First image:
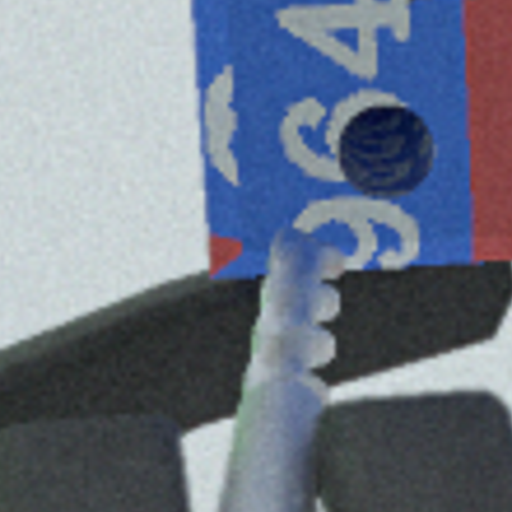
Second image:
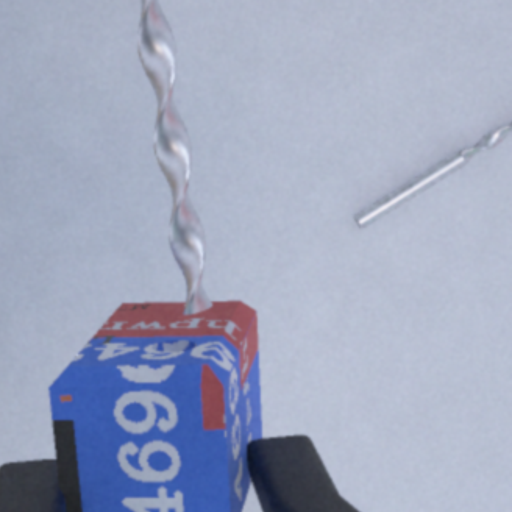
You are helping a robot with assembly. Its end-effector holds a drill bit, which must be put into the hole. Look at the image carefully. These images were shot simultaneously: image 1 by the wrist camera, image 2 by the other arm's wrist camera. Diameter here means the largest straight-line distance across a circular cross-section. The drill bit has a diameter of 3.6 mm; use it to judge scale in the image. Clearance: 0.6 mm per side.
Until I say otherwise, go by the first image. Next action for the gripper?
Swing the drill bit's back end 3.0 degrees right and 5.1 degrees to the far side, pivoting on its leading end. Shift the drill bit 4.5 mm right and 2.9 mm to the near side. Then guide it straight in.
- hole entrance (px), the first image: x=385, y=151
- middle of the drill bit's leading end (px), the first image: x=308, y=253
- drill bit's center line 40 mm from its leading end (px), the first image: x=275, y=465
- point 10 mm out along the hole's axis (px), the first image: x=398, y=206
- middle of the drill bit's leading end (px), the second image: x=198, y=309
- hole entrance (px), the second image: x=174, y=346
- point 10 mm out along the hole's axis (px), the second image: x=167, y=250
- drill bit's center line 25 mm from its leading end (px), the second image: x=157, y=49
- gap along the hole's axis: 4.8 mm
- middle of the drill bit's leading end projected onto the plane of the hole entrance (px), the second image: x=201, y=356
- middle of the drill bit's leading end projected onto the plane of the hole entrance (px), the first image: x=304, y=225
